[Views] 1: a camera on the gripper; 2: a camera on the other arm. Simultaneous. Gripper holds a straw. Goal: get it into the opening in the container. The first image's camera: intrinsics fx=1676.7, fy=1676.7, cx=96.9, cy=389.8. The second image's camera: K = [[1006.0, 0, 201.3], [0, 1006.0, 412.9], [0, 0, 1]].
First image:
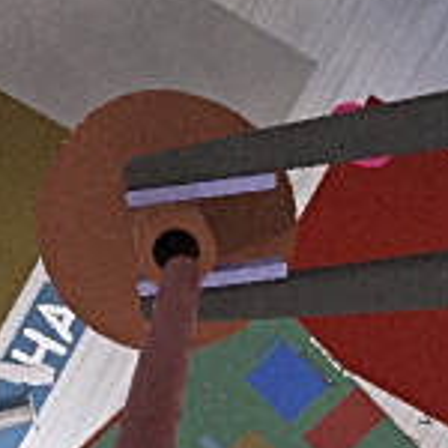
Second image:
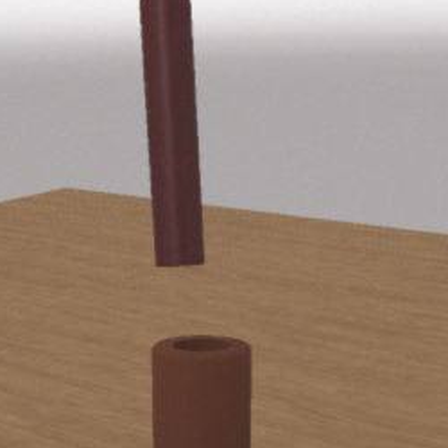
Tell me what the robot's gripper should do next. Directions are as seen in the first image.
Swing the straw's tail end 5° right and 4° toward the top of the picture, pivoting on its tip. Shift the straw 1 mm left and 2 mm toward the top of the picture. Then guide it straight in.
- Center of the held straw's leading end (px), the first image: (182, 275)
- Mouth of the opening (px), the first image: (176, 251)
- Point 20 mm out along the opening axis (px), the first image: (181, 268)
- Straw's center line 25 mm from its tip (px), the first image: (173, 314)
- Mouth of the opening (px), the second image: (201, 344)
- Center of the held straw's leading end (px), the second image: (180, 265)
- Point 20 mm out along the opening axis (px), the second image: (201, 162)
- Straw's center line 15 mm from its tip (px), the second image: (172, 124)
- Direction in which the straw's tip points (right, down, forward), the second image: [0.05, 0.98, 0.19]
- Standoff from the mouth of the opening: 9 mm
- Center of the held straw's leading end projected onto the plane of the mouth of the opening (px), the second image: (180, 345)
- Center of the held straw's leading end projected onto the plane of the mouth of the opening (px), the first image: (179, 268)
